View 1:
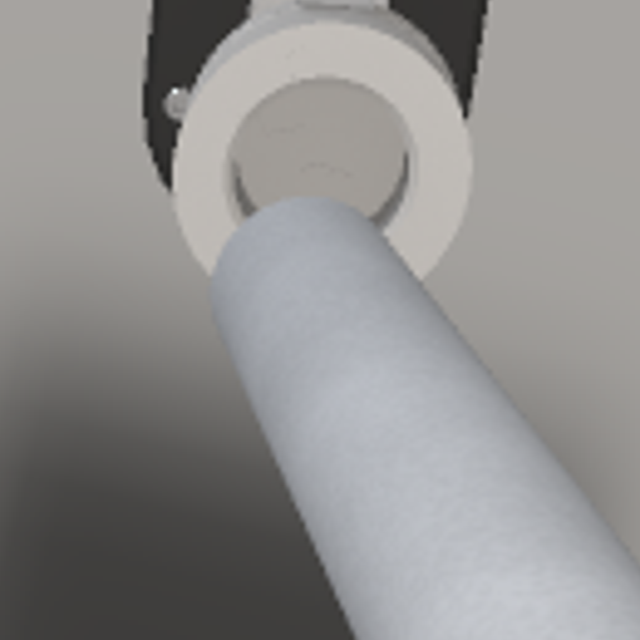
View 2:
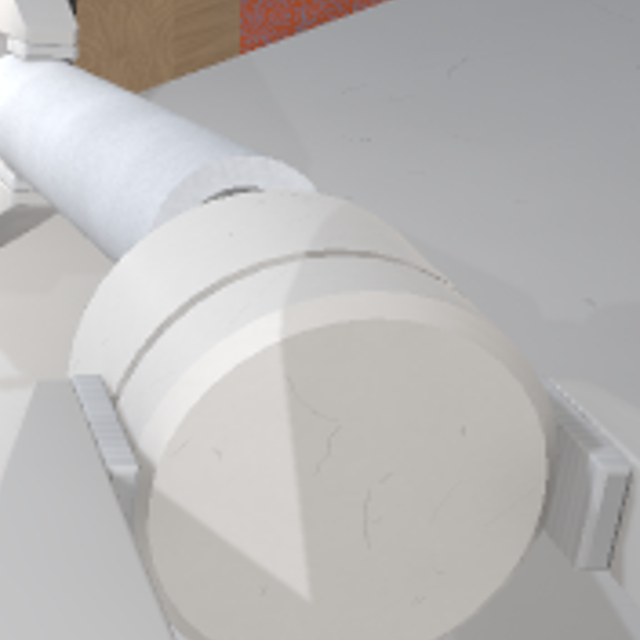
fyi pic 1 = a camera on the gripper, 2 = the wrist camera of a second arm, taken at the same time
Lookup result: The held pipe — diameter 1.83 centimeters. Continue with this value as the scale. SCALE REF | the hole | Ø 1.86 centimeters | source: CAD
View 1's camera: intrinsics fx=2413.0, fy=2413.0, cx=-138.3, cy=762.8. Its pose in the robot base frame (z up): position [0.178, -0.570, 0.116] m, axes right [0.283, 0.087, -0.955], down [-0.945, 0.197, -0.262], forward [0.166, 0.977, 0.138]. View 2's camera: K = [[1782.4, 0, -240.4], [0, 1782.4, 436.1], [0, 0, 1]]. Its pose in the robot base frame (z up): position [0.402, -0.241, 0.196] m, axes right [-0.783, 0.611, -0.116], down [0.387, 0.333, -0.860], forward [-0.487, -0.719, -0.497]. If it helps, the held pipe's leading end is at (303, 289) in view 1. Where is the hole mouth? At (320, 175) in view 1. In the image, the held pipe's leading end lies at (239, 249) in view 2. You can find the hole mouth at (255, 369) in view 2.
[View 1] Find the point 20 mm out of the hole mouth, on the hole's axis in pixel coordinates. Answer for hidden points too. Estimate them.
(320, 214)
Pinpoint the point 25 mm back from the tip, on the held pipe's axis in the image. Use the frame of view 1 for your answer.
(346, 361)
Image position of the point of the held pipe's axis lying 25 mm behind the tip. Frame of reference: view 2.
(177, 207)
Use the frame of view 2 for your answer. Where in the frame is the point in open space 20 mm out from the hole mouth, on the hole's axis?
(197, 284)
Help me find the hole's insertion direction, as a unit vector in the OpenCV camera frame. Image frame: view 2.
[0.02, 0.44, -0.90]
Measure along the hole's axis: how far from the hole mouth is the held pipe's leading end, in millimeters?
27 mm
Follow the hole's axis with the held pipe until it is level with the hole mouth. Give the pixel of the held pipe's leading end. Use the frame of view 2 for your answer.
(326, 359)
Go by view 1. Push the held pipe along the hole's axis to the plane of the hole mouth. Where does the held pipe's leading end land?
(304, 229)
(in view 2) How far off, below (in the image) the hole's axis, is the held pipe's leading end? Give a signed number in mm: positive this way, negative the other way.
-1
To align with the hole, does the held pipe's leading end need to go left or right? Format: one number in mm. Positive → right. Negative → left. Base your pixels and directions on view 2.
-6
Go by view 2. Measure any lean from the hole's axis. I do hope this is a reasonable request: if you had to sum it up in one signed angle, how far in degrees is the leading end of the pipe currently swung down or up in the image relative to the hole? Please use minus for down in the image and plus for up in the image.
+9°
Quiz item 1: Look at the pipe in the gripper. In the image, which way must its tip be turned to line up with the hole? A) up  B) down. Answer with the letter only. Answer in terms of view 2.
B
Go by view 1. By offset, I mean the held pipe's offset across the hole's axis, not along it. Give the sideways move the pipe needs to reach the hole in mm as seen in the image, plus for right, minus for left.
+1 mm
